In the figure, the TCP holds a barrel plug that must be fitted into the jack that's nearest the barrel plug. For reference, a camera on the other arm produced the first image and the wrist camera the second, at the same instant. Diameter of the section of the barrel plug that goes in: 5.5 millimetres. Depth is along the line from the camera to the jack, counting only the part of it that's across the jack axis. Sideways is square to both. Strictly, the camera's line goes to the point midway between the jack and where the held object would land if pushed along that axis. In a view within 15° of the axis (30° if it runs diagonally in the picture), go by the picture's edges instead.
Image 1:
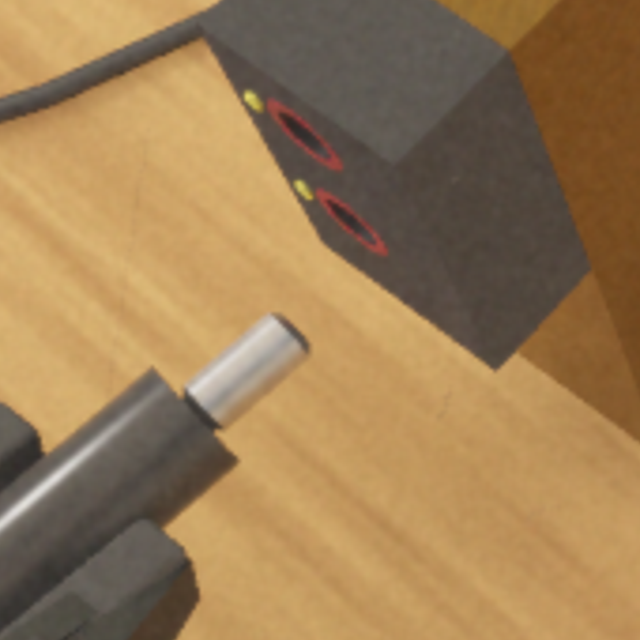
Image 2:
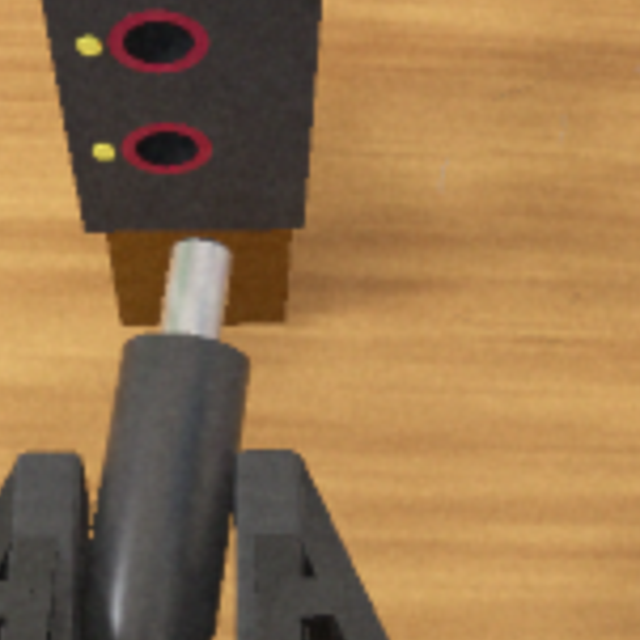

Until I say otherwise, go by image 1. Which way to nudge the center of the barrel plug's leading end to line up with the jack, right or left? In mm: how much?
Left, 3.1 mm
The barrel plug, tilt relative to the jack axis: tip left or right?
Right
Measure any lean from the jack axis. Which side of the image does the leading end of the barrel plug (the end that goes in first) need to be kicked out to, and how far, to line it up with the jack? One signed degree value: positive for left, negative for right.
5°
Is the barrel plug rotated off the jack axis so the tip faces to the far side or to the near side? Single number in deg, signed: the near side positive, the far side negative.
7
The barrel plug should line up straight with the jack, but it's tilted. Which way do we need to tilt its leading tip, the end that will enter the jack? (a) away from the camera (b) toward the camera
a
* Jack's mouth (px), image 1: (352, 222)
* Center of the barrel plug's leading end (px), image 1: (296, 328)
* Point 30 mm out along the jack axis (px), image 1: (104, 473)
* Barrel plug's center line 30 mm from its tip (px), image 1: (16, 568)
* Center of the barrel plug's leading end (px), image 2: (203, 246)
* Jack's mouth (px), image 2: (166, 148)
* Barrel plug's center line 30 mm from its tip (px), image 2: (155, 569)
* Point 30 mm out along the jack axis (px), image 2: (163, 447)
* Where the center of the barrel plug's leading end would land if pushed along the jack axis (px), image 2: (202, 149)
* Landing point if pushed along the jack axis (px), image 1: (380, 243)
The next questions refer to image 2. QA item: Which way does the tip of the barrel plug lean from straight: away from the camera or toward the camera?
The tip leans 3° toward the camera.
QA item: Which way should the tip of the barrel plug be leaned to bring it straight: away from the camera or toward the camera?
The tip should be leaned 3° away from the camera.
